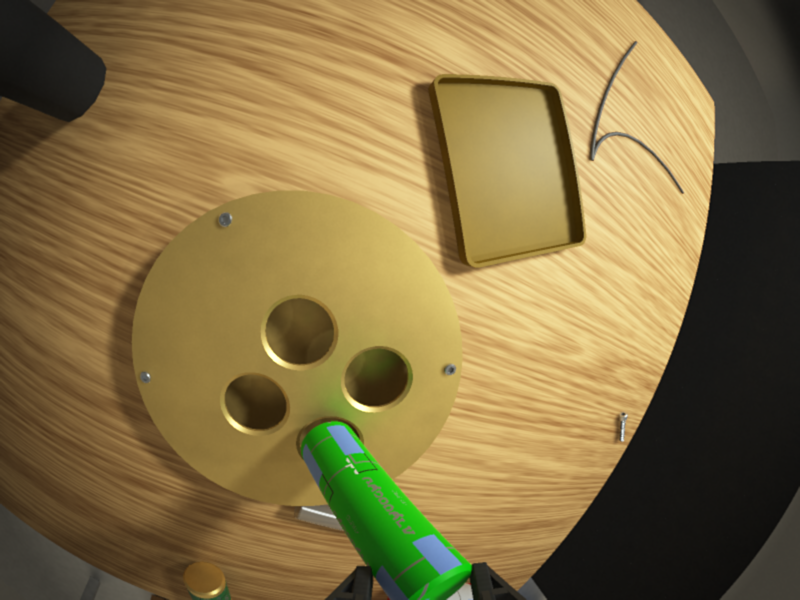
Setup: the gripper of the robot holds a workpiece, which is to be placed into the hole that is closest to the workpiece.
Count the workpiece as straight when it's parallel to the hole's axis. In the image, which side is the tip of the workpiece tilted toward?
Left

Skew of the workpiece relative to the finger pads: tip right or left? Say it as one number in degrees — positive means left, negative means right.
+33

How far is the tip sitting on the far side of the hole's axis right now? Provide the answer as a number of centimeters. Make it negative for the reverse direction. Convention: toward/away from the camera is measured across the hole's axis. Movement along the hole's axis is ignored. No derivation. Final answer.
-0.50

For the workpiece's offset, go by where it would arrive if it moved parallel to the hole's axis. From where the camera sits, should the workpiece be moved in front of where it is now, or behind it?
behind

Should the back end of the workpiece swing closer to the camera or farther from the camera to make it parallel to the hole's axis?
Closer

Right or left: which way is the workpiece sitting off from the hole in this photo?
left

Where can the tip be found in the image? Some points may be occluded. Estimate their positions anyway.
(326, 442)

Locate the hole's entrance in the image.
(330, 445)

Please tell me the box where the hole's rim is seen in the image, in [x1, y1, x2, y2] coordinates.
[299, 419, 360, 467]

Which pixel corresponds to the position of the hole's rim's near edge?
(327, 419)

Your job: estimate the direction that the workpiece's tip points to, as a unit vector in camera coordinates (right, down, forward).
[-0.53, -0.26, 0.81]

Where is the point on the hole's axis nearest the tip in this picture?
(330, 449)

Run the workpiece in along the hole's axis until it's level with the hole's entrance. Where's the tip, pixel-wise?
(326, 438)
